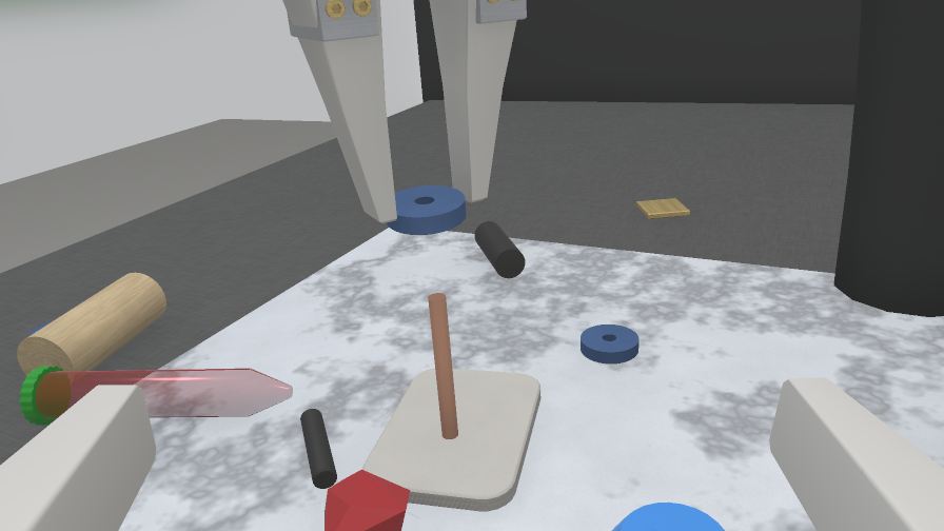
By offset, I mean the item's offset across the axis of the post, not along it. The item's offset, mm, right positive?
-1.1 mm
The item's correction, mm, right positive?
1.1 mm
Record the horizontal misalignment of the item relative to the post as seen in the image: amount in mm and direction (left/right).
1.1 mm left
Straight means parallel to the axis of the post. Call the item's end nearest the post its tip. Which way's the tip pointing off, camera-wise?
Away from the camera.
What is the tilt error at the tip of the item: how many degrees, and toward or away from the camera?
5° away from the camera
